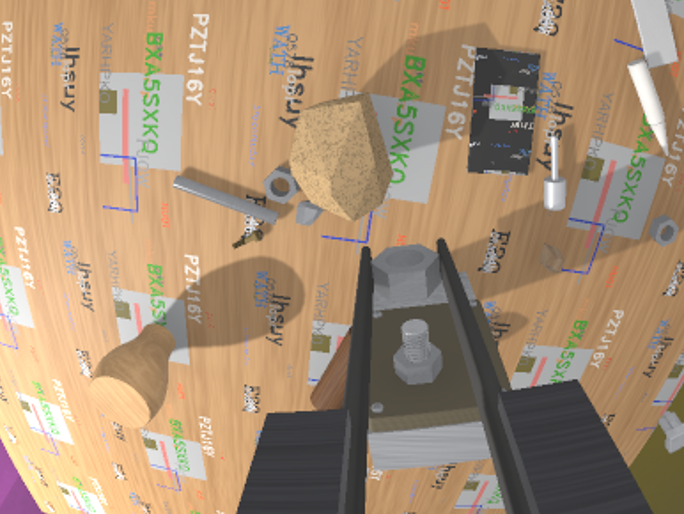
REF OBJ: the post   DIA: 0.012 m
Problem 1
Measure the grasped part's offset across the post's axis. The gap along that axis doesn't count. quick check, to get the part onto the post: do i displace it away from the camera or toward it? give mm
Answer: away from the camera, 36.3 mm
